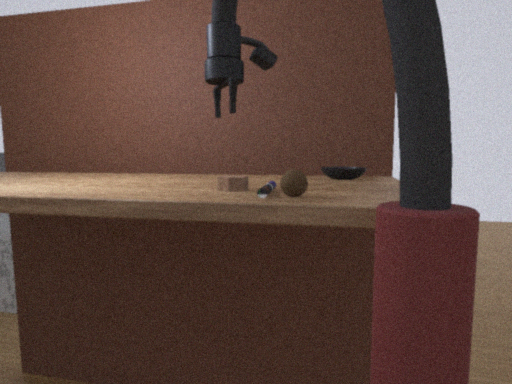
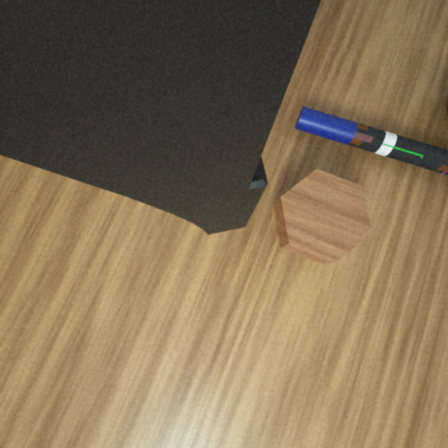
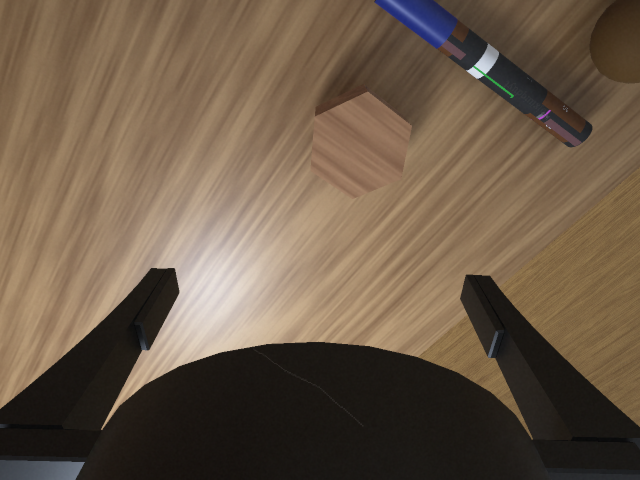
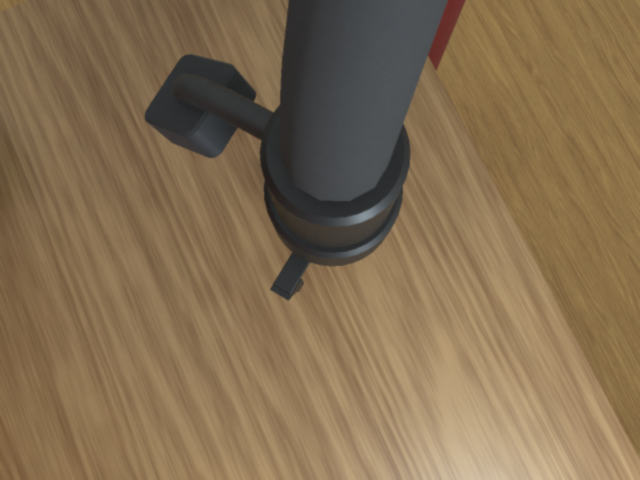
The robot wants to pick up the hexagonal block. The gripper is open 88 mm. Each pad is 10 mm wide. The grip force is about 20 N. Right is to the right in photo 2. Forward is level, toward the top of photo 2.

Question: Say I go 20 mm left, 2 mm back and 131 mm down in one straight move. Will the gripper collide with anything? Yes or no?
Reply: Yes
